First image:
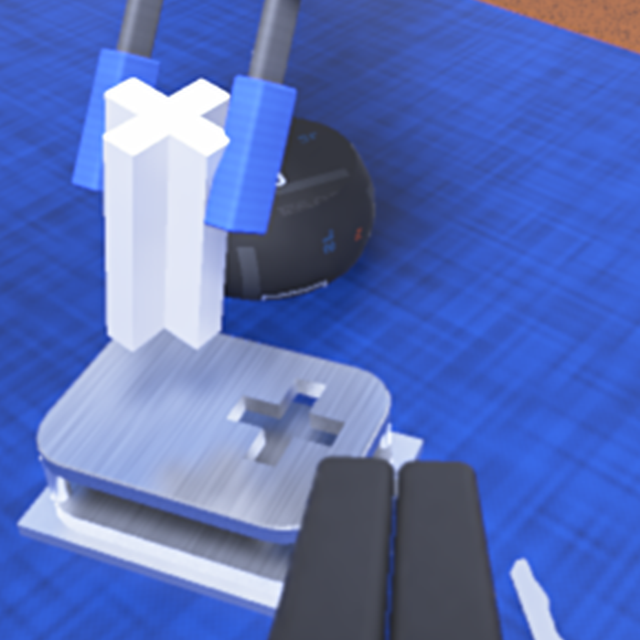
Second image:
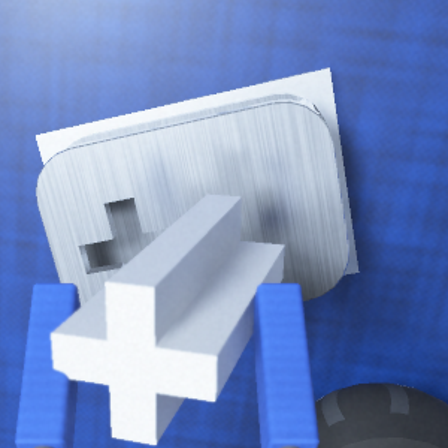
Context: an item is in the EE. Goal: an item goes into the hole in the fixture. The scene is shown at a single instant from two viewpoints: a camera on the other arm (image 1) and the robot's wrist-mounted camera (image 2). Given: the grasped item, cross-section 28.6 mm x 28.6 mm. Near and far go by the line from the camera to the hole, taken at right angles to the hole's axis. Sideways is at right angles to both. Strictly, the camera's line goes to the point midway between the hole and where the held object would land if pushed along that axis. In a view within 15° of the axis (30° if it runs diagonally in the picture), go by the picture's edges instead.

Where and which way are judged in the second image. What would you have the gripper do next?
Tilt the item's tail end 10° to the right and 5° nearer to the camera, pivoting on its leading end. Twist it 13° anticlockwise, as seen from its tail end. Shift the item 22.1 mm to the left and 18.1 mm further from the camera. Then push it straight in.

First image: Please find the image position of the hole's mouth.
(286, 420)

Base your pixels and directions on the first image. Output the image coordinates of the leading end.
(164, 309)

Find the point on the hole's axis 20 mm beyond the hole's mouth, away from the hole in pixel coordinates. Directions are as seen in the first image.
(279, 362)

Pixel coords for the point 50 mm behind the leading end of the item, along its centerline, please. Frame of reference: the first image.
(168, 149)

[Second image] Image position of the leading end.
(222, 255)

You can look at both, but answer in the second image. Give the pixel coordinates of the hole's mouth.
(131, 250)

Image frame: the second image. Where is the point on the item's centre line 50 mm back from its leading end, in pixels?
(150, 343)

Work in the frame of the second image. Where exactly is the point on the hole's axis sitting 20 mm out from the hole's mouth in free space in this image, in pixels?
(118, 273)

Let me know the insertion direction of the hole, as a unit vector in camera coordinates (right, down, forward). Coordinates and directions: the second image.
[0.12, -0.38, 0.92]

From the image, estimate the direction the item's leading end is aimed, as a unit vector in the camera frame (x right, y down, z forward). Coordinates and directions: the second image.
[0.32, -0.39, 0.87]

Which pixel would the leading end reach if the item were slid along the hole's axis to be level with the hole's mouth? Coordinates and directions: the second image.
(229, 222)

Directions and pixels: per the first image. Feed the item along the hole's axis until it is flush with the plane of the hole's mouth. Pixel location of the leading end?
(181, 401)

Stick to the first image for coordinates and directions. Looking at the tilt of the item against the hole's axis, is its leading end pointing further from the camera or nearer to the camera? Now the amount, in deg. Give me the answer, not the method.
Further, 8°

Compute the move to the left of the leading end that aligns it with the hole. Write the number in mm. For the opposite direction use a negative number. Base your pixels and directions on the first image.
-24.9

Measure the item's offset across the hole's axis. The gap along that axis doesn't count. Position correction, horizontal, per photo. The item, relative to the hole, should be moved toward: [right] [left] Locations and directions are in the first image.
Right
